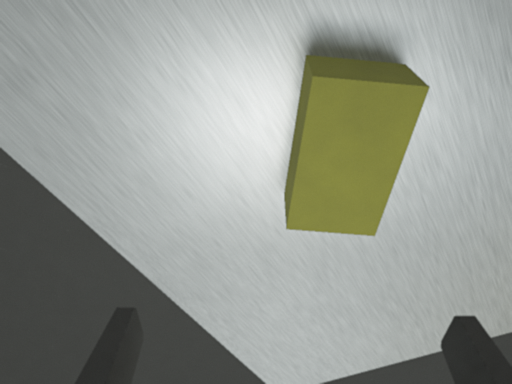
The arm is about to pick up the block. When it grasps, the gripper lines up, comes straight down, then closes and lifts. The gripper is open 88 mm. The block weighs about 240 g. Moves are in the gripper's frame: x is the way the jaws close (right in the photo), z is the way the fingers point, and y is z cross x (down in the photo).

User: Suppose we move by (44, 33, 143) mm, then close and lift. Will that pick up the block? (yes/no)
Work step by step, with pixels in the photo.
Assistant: Open fingertips: (276, 164) and (410, 167)
Their height above the table: 24 mm
Way in: clear.
The fingers overlap it by 17 mm from their tips.
Width at the pads: 62 mm
Once gripped, the pads press on it head-on.
Weight: about 240 g
Center of mass: (342, 151), 9 mm horizontally from the middle of where it's gripped
The pads can hold that.
Answer: yes

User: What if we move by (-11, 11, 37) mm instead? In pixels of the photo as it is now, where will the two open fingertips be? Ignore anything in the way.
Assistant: (142, 254) and (369, 259)

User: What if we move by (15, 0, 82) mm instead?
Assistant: (219, 171) and (407, 174)

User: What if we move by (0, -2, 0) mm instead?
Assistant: (139, 317) and (449, 325)
